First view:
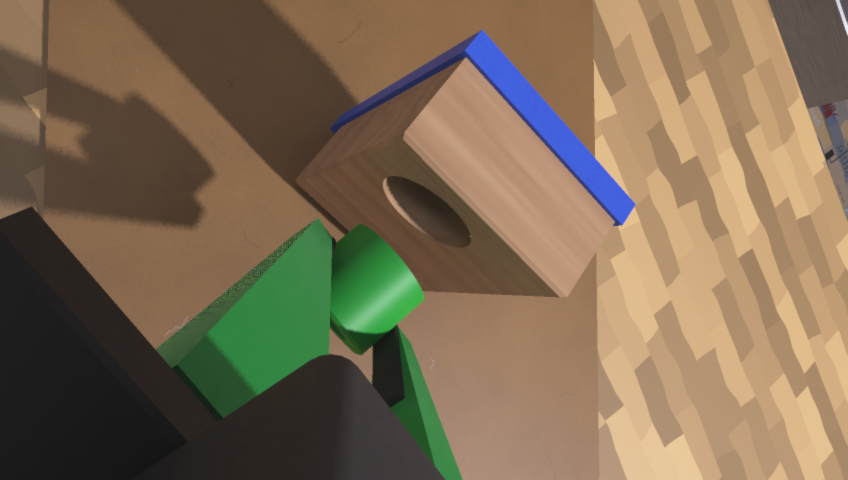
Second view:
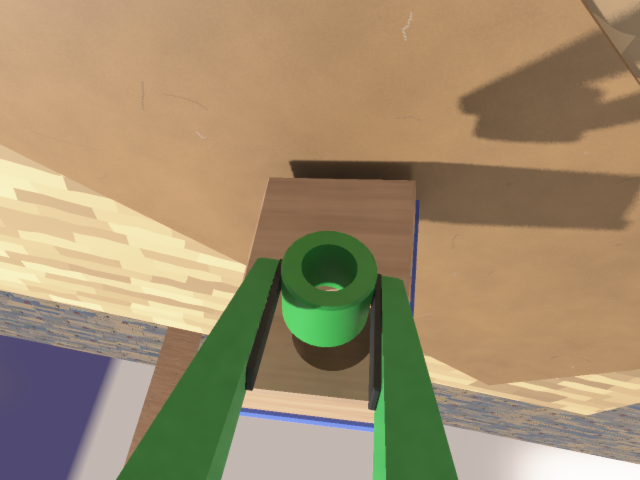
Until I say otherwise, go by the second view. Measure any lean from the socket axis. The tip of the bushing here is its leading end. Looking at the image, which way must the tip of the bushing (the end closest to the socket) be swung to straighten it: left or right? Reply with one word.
right
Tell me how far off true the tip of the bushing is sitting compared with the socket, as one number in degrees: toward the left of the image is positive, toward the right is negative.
12°
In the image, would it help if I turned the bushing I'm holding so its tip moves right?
Yes
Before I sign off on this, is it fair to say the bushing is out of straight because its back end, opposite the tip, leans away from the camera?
Yes
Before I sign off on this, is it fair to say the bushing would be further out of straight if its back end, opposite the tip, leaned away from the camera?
Yes
